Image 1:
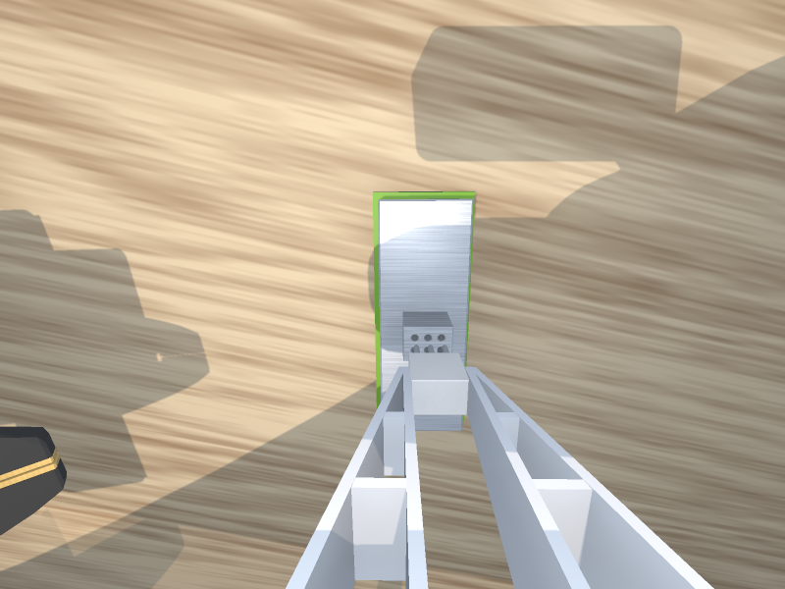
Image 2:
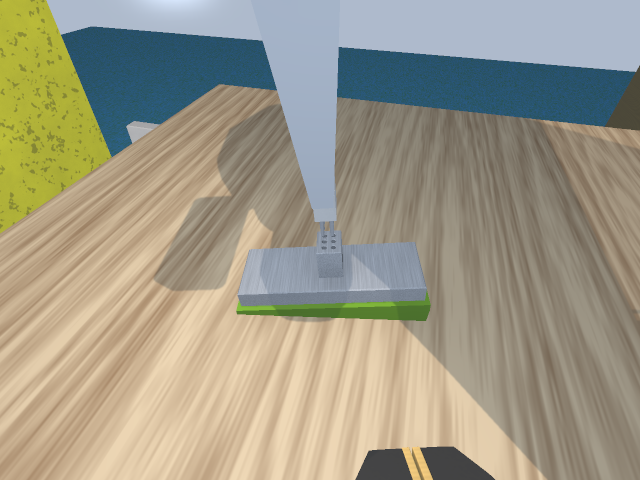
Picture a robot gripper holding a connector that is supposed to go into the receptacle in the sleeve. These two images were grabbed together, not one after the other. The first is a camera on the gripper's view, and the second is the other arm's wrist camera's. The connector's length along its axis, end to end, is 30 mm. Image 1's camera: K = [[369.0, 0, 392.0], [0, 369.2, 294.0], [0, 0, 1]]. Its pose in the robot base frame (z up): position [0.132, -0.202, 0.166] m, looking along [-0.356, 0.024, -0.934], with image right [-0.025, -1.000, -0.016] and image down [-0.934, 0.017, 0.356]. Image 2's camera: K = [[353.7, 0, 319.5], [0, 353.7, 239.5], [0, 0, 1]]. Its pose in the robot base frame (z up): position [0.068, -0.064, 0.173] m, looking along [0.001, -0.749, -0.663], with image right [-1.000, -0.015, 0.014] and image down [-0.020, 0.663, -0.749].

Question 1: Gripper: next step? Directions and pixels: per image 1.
It's lined up and straight, so slide it straight in.
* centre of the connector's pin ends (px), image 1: (430, 353)
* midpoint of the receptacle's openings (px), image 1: (428, 344)
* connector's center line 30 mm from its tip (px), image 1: (439, 397)
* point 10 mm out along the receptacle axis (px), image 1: (430, 355)
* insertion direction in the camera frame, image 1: [0.02, -0.26, 0.97]
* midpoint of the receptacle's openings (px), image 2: (328, 241)
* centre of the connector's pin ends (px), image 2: (327, 229)
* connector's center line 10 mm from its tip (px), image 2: (326, 214)
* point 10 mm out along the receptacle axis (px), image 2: (327, 227)
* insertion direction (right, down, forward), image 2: [0.09, 0.75, 0.66]
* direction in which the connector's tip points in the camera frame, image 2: [0.09, 0.75, 0.66]
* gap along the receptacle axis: 9 mm
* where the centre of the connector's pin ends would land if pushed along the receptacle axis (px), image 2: (328, 241)
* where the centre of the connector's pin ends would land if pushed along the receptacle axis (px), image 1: (428, 344)
